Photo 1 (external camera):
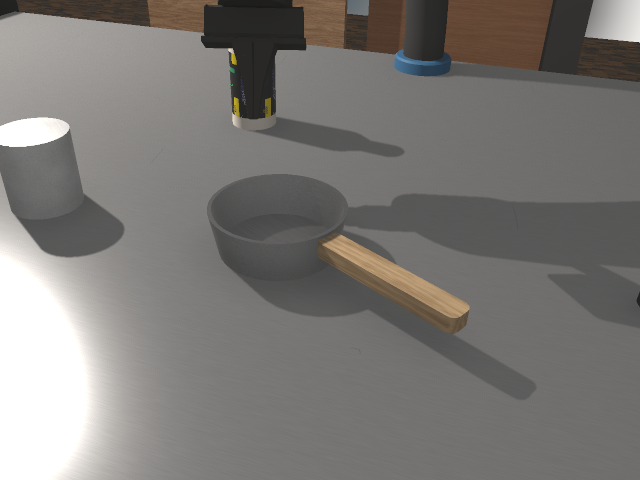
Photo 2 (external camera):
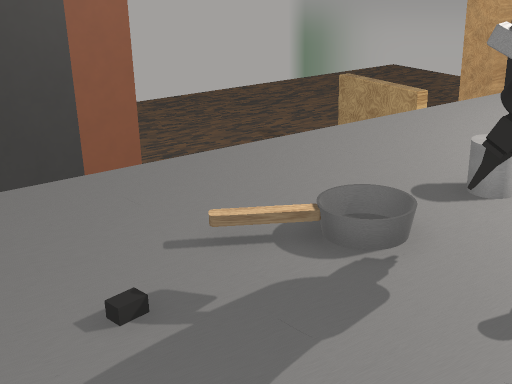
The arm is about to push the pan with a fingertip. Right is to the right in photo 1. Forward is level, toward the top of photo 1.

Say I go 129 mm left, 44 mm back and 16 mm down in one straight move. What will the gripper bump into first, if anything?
Nothing
